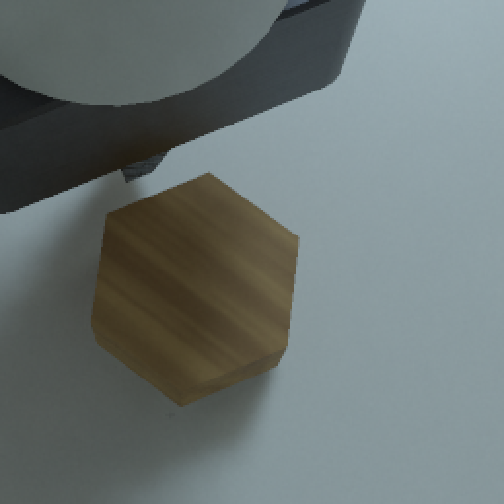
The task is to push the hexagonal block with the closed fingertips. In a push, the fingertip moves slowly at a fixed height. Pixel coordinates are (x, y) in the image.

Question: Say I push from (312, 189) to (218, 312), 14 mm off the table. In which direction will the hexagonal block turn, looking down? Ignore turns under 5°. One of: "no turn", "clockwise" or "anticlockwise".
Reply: clockwise

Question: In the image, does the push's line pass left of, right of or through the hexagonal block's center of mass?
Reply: Right of it

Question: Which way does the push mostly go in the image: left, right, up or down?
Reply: down
